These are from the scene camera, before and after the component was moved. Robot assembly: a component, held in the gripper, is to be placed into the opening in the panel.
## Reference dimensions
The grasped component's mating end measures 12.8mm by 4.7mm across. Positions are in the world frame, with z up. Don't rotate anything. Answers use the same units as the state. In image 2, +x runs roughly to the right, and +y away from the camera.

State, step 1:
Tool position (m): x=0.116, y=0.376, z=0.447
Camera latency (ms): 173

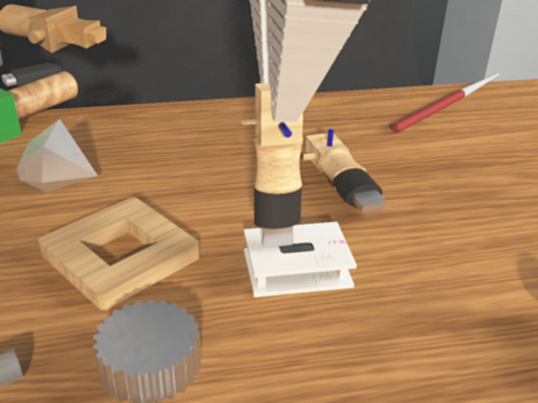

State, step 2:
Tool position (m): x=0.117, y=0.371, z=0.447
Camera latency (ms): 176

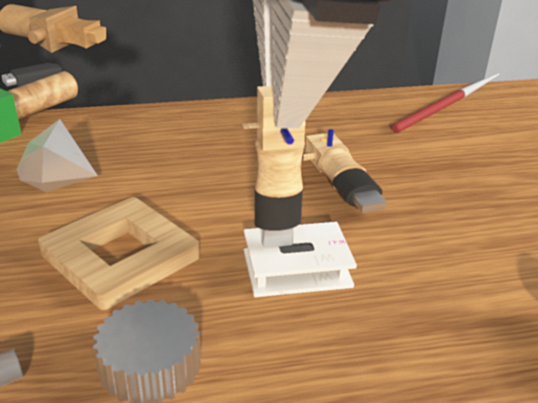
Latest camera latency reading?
176 ms
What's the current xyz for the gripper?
x=0.117, y=0.371, z=0.447
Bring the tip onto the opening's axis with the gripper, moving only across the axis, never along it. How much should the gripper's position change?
x=0.008, y=0.000, z=0.000
